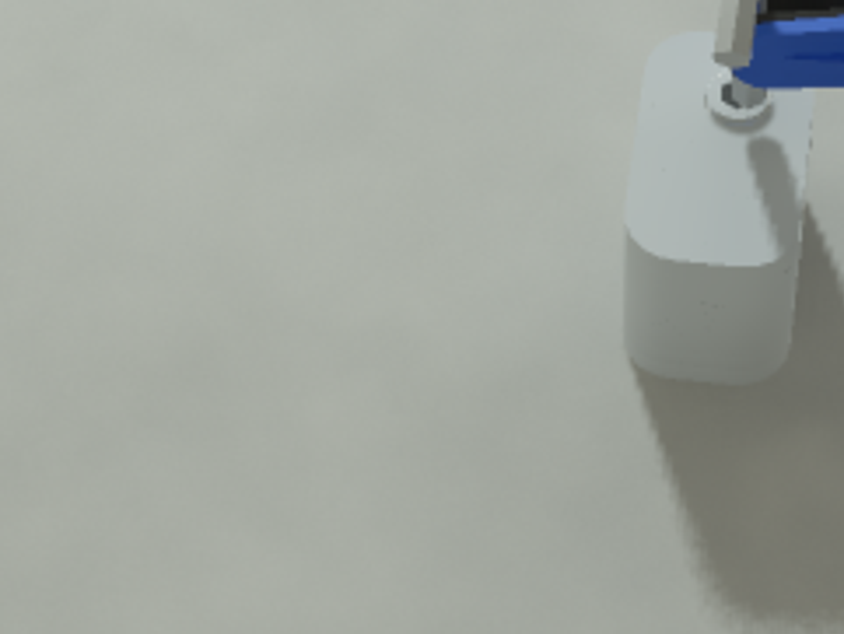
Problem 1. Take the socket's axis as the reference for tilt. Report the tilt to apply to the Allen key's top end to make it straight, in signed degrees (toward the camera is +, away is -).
-13°
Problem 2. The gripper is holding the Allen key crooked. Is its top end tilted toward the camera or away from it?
toward
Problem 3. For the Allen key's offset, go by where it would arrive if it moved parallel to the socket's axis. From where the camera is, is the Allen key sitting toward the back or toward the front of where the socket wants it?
front
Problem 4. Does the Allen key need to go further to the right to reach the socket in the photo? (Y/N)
N
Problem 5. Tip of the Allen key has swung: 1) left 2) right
2
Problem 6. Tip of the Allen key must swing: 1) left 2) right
1
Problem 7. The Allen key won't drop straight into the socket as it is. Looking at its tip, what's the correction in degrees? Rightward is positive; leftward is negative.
-2°
